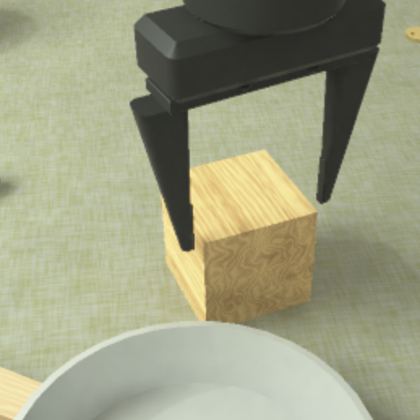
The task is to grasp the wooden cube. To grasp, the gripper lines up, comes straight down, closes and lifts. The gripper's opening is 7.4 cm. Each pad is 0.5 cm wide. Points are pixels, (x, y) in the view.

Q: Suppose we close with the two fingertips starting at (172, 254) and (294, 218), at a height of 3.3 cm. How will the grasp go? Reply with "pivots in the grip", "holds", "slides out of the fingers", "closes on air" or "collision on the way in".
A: holds
